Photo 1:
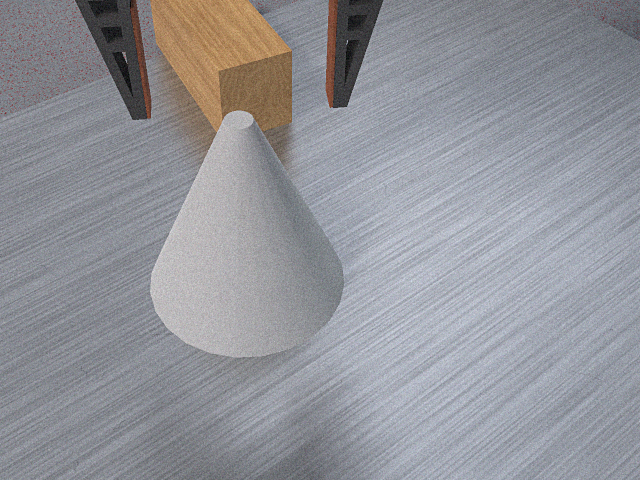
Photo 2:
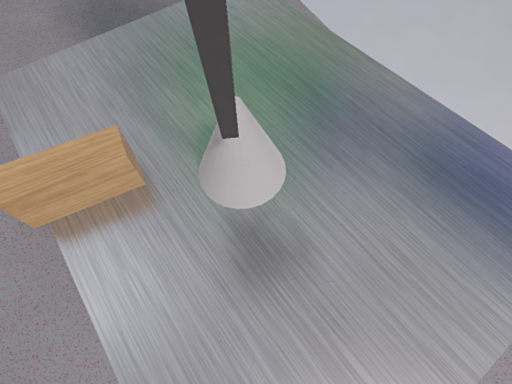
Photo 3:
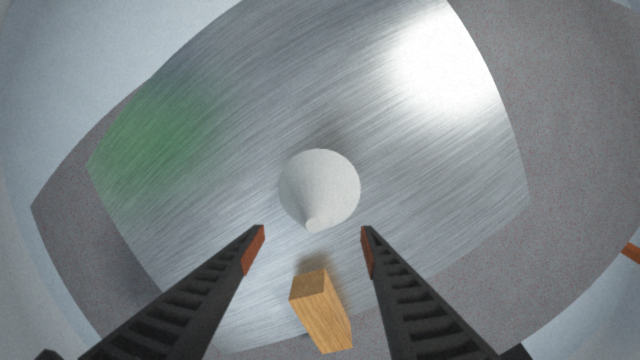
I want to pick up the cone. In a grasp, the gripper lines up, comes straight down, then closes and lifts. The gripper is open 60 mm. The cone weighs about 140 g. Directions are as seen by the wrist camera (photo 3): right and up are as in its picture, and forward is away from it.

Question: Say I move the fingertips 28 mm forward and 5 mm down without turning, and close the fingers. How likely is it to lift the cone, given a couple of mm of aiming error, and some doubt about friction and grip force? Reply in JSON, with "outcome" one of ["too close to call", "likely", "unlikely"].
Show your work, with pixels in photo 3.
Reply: Open fingertips: (273, 230) and (354, 231)
Their height above the table: 60 mm
Way in: clear.
The fingers overlap it by 12 mm from their tips.
They meet a corner or a slope.
That's too steep for friction to hold.
Answer: {"outcome": "unlikely"}
